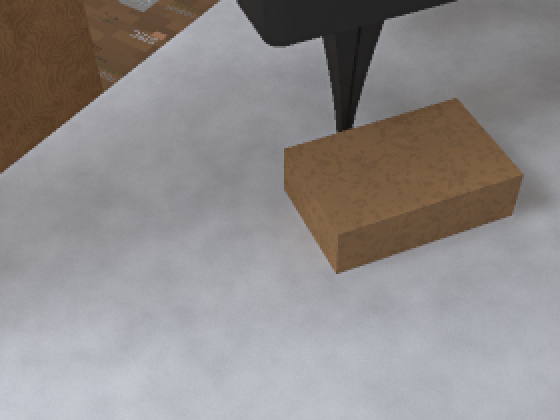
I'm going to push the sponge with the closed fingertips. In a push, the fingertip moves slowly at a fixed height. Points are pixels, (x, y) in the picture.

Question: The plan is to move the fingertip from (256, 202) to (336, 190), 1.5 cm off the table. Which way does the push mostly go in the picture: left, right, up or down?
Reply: right

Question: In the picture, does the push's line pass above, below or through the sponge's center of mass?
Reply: Through it

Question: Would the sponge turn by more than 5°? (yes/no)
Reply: no
